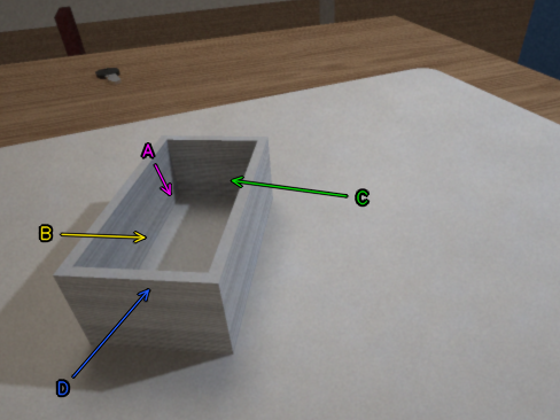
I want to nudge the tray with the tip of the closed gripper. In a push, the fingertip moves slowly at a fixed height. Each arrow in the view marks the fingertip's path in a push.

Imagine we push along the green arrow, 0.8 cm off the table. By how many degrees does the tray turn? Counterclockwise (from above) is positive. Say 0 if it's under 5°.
27
